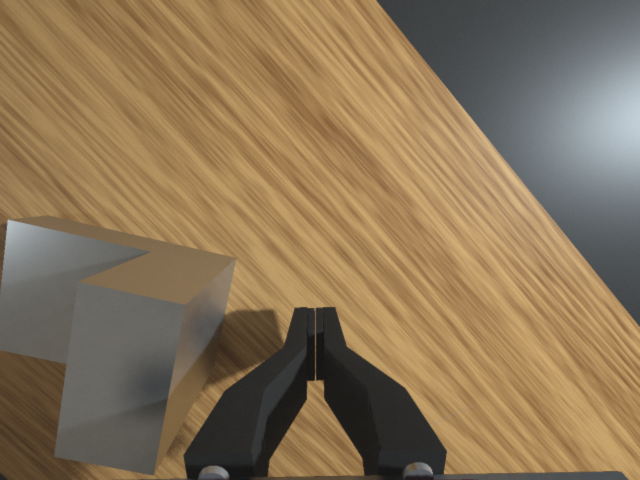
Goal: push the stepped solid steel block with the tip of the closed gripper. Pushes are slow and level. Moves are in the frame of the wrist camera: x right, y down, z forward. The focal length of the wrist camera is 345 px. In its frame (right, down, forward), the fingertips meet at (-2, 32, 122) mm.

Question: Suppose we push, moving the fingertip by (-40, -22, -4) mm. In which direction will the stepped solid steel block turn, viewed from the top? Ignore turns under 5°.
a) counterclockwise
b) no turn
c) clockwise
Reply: a
